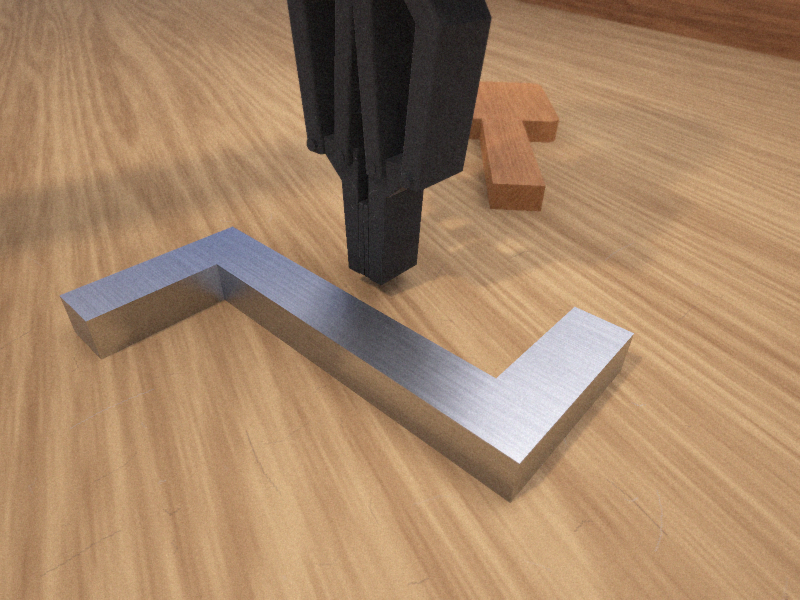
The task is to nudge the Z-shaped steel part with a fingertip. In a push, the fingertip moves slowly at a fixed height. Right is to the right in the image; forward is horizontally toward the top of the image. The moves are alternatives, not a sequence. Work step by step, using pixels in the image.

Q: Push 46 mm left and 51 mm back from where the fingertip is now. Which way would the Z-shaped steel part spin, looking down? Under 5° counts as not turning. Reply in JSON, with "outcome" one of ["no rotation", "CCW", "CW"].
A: Center of mass: (339, 333)
Path: (383, 266) to (238, 346)
Looking along the push, its line passes 19 mm right of the center of mass.
Pushing on the right turns it counterclockwise.
Answer: {"outcome": "CCW"}

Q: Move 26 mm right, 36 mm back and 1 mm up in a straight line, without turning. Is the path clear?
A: Path of the gripper's tip: (383, 266) to (454, 320)
Height above the table: 8 mm to 8 mm
Nothing is in the way.
Answer: Yes.

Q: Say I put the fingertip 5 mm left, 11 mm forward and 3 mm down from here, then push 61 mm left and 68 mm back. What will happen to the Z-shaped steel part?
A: Center of mass: (339, 333)
Path: (371, 257) to (171, 365)
Looking along the push, its line passes 30 mm right of the center of mass.
Pushing on the right turns it counterclockwise.
Answer: It slides, and turns counterclockwise by about 35° (seen from above).
